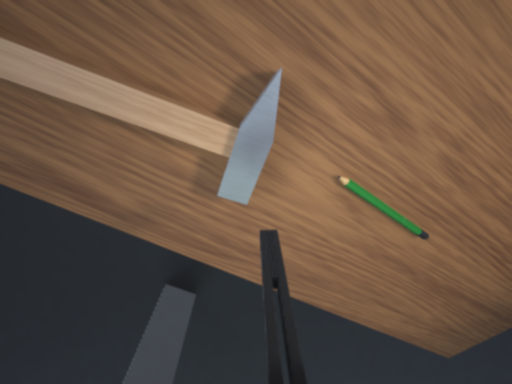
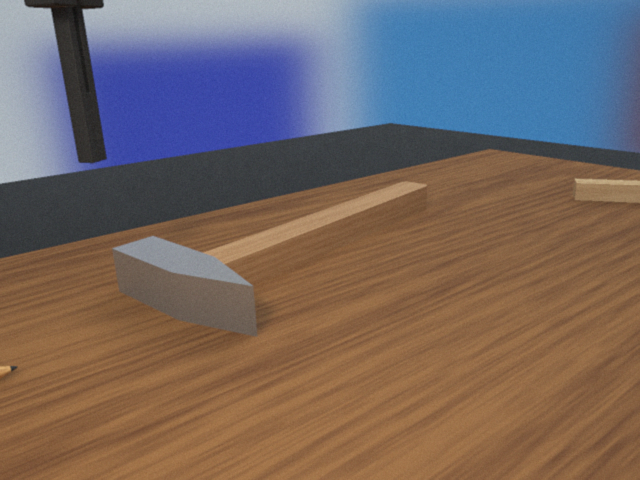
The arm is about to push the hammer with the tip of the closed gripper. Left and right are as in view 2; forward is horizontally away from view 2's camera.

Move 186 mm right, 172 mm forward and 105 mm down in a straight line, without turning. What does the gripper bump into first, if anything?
The hammer
